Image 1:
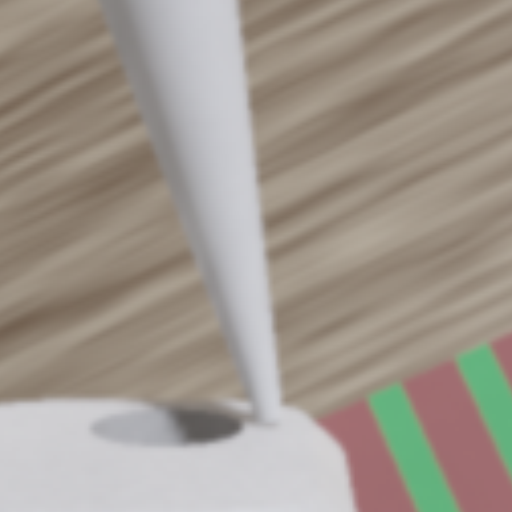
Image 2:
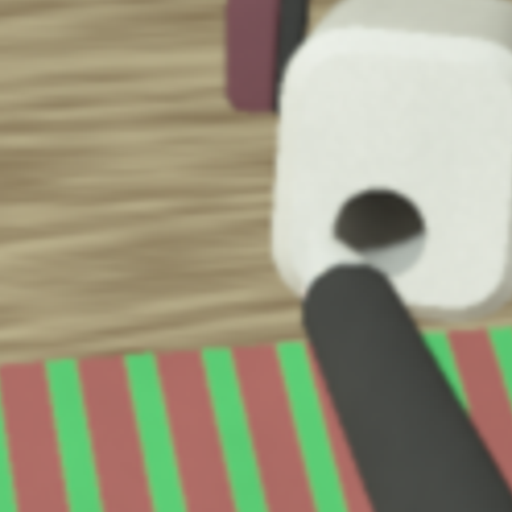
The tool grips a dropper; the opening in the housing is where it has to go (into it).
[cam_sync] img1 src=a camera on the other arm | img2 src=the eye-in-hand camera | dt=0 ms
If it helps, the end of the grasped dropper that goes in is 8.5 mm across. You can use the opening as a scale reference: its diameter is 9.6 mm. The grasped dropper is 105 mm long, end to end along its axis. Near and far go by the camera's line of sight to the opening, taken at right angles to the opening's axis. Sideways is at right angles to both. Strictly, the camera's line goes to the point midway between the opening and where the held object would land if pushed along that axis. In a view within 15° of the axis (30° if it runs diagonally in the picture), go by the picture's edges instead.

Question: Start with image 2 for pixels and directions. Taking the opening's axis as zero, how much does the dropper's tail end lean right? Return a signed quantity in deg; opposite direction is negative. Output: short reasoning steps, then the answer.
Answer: Tip at (315, 236)
50 mm back along its center line: (381, 375)
If it were straight, that would be at (232, 404)
The difference has a component of 124.8 px right
At about 12.88 px/mm, that's 124.8 / 12.88 = 9.7 mm
Its tail end leans asin(9.7 / 50) = 11° that way, so its tip points left
So: 11
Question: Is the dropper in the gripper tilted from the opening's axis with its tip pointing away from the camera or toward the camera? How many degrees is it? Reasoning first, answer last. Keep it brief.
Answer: Tip at (315, 236)
50 mm back along its center line: (381, 375)
If it were straight, that would be at (232, 404)
The difference has a component of 79.5 px toward the camera
At about 12.26 px/mm, that's 79.5 / 12.26 = 6.5 mm
Its tail end leans asin(6.5 / 50) = 7° that way, so its tip points away from the camera
So: away, 7 degrees
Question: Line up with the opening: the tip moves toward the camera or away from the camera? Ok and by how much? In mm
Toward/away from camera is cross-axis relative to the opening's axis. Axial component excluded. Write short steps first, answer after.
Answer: Image 2: tip at (315, 236), opening at (379, 233)
Image 1: tip at (269, 418), opening at (166, 427)
Let g be the gap along the axis, d the offset away from image 2's camera, and s the offset to the right in image 2
s ≈ -5.7 mm
In image 2 it looks 2.5 mm out along the axis: 0.28 g + 0.96 d + 0.05 s = 2.5
In image 1 it looks 0.5 mm out along the axis: 0.97 g + 0.23 d + 0.09 s = 0.5
Solving: g = 0.4 mm, d = 2.8 mm
So: toward, 2.8 mm
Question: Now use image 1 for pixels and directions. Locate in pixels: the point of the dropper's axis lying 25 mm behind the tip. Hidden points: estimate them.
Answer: (175, 27)
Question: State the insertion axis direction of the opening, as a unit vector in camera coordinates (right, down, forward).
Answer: [0.00, 0.99, 0.17]
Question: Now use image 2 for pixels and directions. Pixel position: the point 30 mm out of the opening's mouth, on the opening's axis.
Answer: (344, 323)
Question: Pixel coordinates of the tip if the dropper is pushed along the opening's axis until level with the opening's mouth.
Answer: (316, 235)
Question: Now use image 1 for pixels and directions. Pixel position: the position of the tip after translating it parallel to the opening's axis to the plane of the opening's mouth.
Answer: (269, 424)
